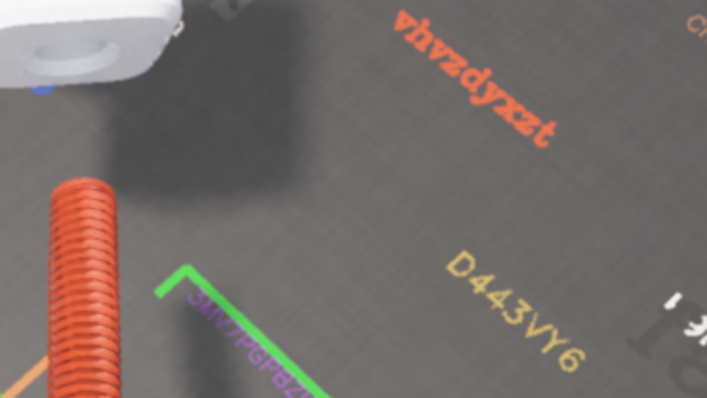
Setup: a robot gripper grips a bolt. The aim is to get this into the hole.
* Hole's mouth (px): [70, 58]
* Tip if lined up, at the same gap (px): [80, 202]
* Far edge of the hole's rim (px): [71, 71]
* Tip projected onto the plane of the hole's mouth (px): [72, 53]
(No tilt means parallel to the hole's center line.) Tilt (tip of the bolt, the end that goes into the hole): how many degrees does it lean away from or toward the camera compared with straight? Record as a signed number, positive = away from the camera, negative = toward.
29°
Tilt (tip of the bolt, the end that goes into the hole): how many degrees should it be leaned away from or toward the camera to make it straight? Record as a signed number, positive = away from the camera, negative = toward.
-29°
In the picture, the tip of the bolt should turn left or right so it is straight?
left
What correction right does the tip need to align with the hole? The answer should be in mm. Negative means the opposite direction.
-0.4
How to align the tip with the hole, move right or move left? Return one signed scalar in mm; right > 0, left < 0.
-0.4
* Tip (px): [83, 199]
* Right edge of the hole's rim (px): [108, 54]
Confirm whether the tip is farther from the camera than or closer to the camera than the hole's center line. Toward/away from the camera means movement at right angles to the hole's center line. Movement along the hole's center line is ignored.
Closer
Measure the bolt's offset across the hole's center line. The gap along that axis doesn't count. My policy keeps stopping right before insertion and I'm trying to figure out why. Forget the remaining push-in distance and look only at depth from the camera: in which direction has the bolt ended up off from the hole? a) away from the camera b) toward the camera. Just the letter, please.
b
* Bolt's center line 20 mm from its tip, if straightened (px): [91, 313]
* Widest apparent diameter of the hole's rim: 76 px
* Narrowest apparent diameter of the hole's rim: 27 px
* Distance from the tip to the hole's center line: 2.5 mm
